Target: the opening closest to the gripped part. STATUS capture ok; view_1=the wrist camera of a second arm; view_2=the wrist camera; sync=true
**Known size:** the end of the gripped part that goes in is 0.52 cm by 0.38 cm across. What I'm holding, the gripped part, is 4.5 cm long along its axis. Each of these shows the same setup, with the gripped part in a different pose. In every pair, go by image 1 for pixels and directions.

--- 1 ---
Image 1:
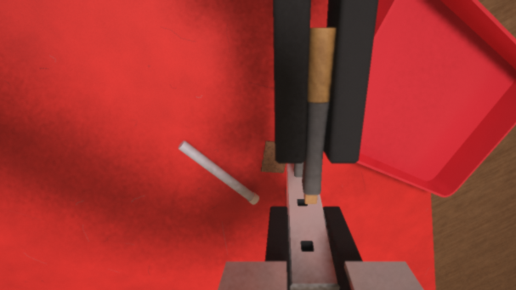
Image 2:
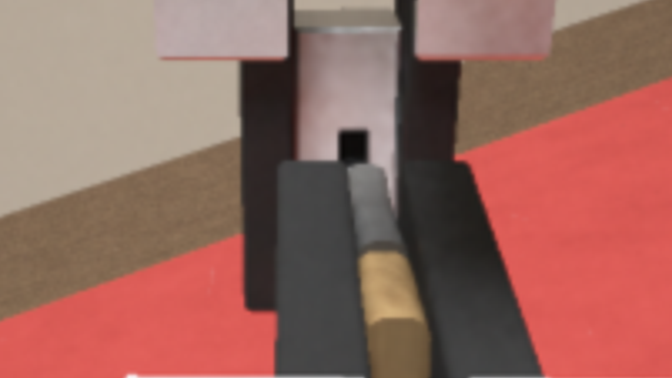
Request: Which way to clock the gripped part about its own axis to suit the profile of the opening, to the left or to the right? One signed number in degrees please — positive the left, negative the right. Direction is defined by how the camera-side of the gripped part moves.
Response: 0

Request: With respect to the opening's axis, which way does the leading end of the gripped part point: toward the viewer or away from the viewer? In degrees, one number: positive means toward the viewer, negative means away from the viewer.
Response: 0

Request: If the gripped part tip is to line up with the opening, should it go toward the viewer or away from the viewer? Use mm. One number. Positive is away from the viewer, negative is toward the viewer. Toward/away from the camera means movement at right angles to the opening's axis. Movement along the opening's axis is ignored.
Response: 0.0

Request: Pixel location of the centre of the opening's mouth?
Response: (307, 246)

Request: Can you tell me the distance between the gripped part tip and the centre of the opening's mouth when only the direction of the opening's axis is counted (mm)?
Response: 19.5 mm

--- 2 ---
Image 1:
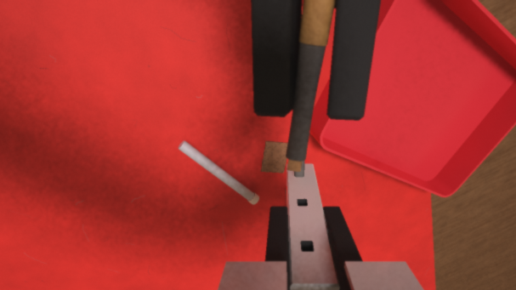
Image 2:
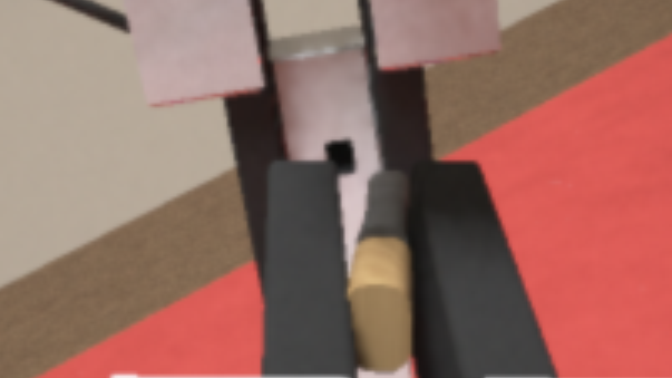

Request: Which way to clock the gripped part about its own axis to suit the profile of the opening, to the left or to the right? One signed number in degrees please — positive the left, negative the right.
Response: -6

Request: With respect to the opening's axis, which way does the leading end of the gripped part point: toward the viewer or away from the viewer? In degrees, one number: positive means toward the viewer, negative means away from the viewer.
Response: -6

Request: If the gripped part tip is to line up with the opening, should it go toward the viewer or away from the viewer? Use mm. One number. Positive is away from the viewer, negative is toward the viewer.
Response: 3.8

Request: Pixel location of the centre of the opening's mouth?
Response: (307, 246)

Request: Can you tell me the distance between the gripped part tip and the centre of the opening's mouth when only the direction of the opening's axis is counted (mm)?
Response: 32.6 mm

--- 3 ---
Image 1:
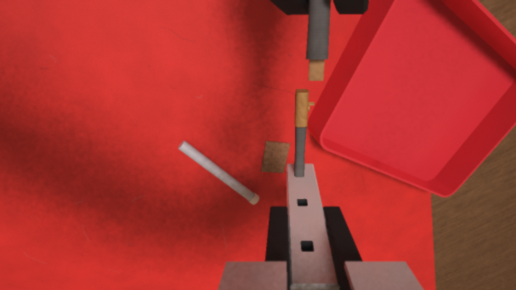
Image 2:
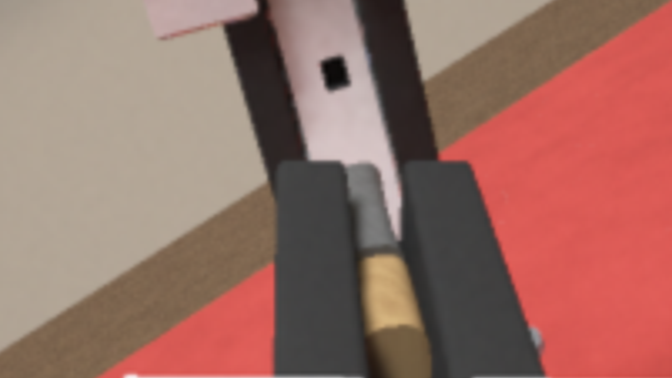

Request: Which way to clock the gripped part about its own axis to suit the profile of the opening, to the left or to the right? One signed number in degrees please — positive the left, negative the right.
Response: -7

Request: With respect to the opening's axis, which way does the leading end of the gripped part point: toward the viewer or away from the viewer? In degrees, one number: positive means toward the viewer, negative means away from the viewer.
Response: 2

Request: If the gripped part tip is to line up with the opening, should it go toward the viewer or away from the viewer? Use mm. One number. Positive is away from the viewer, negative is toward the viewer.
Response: -3.7

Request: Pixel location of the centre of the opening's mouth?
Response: (307, 246)

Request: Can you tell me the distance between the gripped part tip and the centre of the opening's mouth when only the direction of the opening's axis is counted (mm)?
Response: 53.7 mm
